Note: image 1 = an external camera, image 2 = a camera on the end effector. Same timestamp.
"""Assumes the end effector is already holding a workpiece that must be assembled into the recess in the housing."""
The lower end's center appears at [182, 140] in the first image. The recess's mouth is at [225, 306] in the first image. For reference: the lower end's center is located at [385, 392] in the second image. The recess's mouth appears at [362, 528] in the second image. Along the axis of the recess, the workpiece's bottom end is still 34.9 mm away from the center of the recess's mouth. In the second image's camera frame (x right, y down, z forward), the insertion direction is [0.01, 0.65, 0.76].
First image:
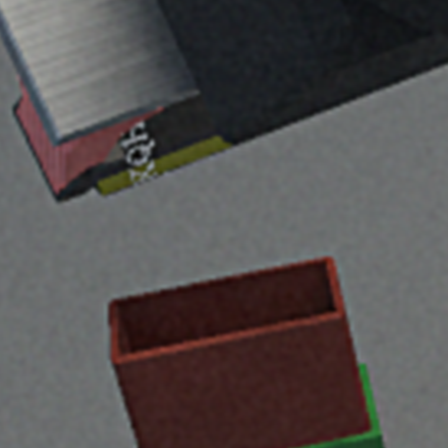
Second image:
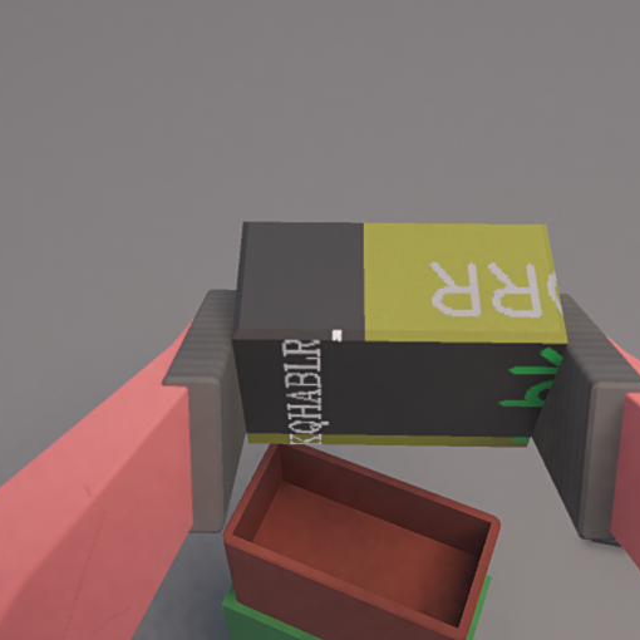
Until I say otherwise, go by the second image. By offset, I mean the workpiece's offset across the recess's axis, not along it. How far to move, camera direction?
7.2 mm toward the camera.
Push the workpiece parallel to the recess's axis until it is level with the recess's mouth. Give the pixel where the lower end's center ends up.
[375, 493]
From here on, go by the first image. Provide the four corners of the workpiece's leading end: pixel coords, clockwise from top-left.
[68, 158], [254, 88], [294, 123], [106, 196]
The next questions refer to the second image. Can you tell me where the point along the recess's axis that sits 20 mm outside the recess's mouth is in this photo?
[365, 476]
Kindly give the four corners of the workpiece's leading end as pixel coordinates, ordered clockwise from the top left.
[262, 343], [505, 346], [518, 444], [255, 440]
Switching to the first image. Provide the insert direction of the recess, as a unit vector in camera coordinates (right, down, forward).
[0.08, 0.80, 0.60]
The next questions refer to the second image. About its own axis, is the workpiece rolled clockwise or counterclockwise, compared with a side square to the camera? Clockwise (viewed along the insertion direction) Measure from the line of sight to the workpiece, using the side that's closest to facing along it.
Counterclockwise
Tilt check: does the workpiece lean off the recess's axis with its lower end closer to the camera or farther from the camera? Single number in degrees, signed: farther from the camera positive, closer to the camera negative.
+3
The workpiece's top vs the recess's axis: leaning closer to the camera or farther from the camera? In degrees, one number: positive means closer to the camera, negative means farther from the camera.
+3
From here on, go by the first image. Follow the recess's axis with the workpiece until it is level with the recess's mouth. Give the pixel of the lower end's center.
[222, 288]
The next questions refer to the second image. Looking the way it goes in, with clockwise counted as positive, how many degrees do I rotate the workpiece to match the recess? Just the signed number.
+22
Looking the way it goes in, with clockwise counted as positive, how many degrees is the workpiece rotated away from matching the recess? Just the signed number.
-22
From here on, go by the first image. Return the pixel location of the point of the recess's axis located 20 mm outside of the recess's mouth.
[202, 223]
